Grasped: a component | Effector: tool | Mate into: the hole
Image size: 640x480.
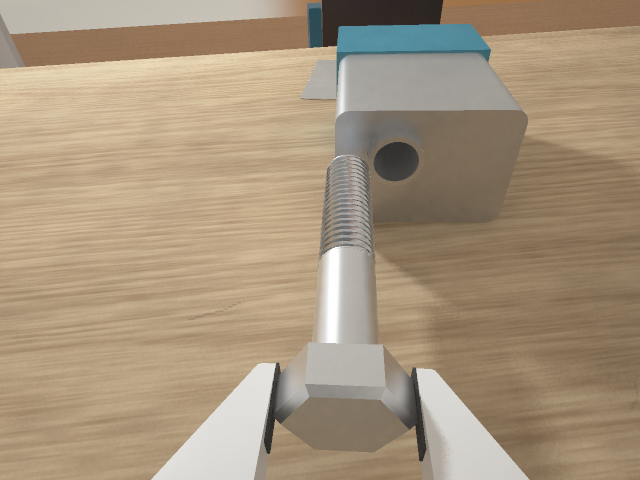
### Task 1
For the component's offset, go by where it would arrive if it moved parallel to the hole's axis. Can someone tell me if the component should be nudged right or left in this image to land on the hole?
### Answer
It should be nudged right.
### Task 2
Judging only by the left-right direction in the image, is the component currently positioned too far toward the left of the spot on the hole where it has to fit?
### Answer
Yes
